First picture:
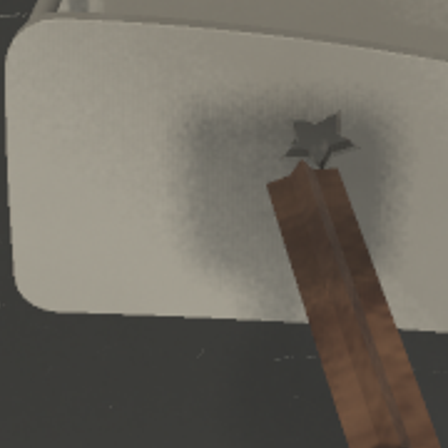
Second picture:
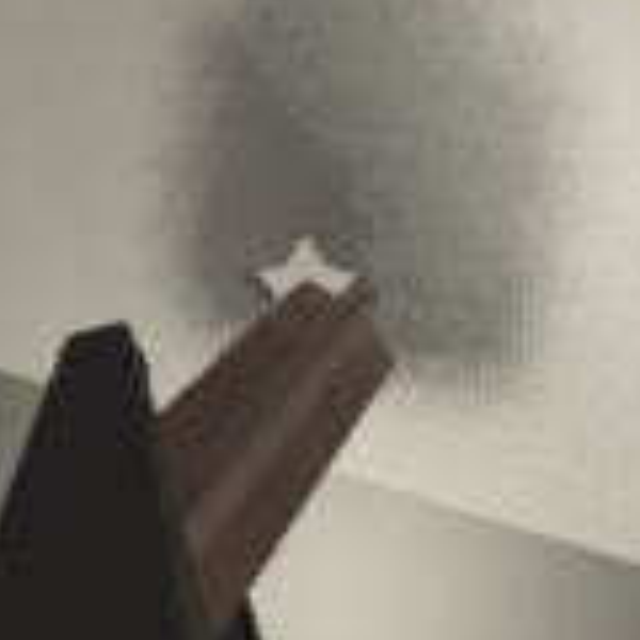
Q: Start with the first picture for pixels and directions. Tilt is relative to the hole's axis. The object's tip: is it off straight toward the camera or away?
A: Toward, by 15.5°.

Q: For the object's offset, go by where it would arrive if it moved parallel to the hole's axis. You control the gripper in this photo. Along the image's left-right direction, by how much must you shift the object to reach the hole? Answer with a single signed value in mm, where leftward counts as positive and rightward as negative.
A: -4.6 mm

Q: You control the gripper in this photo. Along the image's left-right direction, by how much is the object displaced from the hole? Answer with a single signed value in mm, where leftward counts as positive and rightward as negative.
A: +4.6 mm

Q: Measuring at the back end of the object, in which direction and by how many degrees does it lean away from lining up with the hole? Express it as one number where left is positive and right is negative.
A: -8.4°

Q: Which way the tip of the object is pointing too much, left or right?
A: It points too much to the left.

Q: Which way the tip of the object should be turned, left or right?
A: It should be turned to the right.
